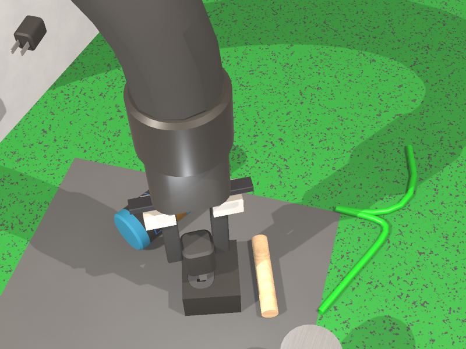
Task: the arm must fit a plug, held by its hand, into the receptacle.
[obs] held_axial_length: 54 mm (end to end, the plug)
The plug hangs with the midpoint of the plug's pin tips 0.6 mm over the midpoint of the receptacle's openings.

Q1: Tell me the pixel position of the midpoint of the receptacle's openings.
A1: [201, 273]
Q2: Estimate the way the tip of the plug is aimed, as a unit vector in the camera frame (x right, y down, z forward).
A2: [0.04, 0.57, 0.82]
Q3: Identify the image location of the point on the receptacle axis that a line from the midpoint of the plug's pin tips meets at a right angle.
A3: [201, 273]
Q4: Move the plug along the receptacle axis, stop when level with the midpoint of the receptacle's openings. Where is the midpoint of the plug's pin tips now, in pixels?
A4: [202, 273]
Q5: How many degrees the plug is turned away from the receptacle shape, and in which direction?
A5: 9° counterclockwise
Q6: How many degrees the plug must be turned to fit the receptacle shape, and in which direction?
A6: 9° clockwise
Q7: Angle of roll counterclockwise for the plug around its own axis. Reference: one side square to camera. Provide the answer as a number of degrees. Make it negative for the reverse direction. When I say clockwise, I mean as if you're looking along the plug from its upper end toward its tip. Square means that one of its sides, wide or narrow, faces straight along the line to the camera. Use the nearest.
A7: 2
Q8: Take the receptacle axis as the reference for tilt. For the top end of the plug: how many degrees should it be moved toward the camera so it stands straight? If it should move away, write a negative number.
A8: -3°
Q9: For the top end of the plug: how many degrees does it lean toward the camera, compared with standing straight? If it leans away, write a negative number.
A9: +3°
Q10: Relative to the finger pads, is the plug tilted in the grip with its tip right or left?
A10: Right
